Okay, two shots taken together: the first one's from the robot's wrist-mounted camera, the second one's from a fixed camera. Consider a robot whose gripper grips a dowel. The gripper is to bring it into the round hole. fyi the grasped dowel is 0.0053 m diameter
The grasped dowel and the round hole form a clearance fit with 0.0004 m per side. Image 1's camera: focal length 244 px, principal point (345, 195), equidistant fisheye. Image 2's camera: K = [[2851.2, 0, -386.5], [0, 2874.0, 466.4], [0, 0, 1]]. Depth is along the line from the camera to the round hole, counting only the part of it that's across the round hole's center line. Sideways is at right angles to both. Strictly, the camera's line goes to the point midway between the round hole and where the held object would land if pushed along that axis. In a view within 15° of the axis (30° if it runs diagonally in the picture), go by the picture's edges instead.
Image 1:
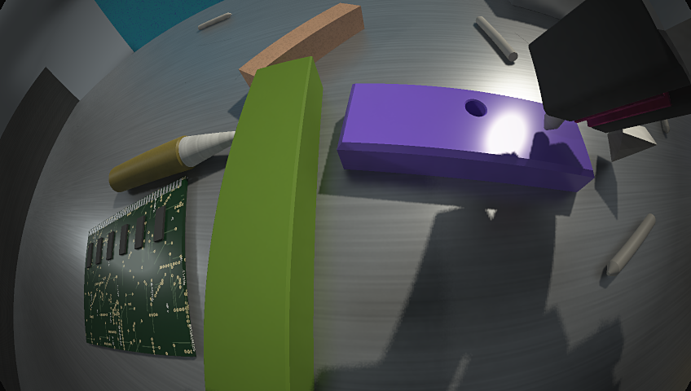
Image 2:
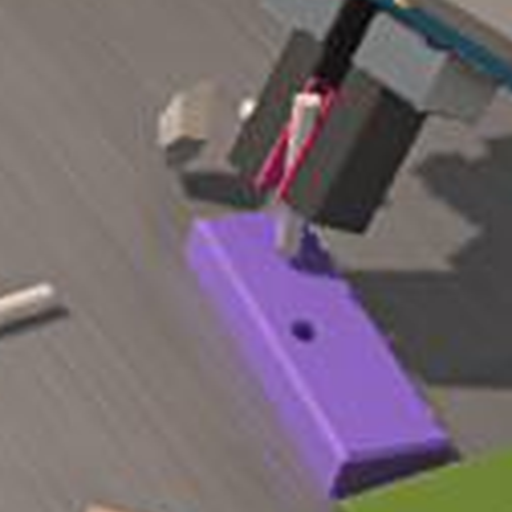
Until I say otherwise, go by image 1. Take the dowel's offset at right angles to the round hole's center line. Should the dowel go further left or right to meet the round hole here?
left

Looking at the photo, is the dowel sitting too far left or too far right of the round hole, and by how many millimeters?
Too far right, 20.3 mm

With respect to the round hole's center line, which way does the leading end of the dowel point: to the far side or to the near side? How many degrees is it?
near side, 9°

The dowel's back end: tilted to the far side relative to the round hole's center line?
yes
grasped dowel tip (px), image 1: (545, 128)
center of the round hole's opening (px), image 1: (475, 107)
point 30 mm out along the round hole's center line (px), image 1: (501, 7)
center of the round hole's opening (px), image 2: (306, 330)
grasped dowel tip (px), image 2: (286, 257)
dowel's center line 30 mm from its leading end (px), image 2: (302, 135)
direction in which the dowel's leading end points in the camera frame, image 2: [0.02, 0.80, 0.60]
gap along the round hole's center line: 1.2 mm
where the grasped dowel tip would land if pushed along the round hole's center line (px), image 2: (284, 261)
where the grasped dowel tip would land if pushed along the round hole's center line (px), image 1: (543, 131)

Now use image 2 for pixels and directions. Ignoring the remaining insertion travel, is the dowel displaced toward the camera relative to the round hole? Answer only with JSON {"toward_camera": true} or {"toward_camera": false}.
{"toward_camera": false}

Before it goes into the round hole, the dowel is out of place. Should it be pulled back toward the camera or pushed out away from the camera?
Pulled back
